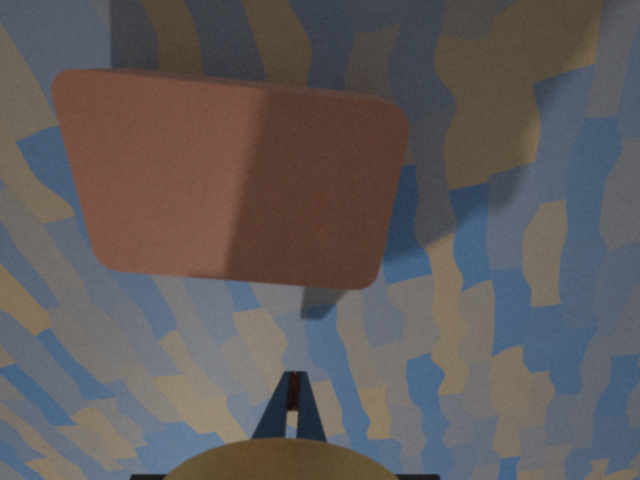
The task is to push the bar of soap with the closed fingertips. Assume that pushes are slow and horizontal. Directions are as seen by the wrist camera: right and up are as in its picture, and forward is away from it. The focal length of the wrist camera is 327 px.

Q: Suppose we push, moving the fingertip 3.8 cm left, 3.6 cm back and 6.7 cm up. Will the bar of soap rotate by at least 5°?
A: Yes
